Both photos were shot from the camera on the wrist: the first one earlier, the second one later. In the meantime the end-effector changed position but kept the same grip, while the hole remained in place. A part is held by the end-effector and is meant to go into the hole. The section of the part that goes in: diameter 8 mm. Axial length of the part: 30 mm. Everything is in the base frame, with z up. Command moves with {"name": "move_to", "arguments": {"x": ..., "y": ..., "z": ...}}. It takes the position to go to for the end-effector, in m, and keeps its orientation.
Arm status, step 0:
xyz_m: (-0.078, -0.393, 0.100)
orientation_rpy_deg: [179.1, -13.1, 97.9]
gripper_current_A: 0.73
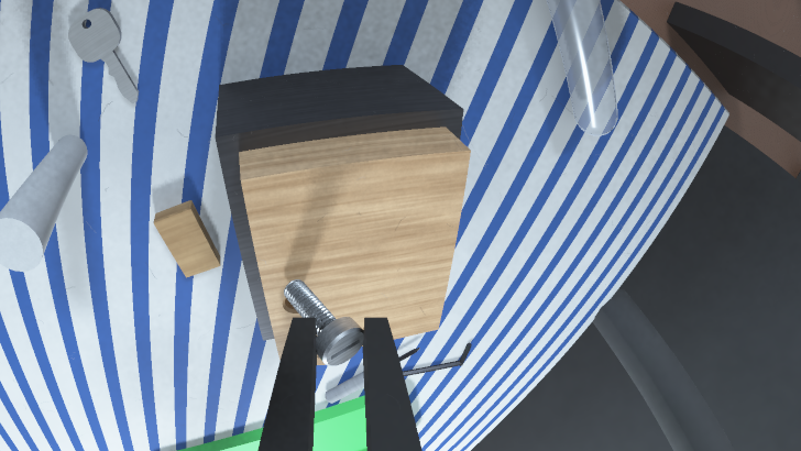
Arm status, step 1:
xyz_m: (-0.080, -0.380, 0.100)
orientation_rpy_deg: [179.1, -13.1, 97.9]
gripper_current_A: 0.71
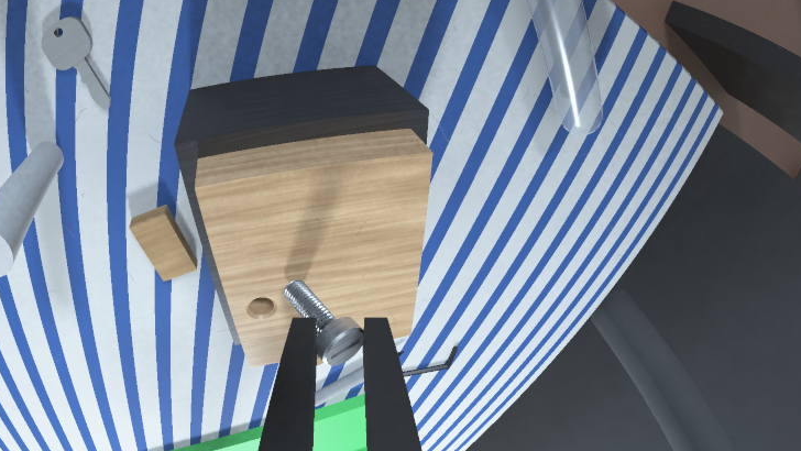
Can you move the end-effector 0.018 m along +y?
{"name": "move_to", "arguments": {"x": -0.080, "y": -0.362, "z": 0.100}}

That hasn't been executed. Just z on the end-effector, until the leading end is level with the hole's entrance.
{"name": "move_to", "arguments": {"x": -0.080, "y": -0.380, "z": 0.099}}

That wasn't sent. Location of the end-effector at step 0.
(-0.078, -0.393, 0.100)
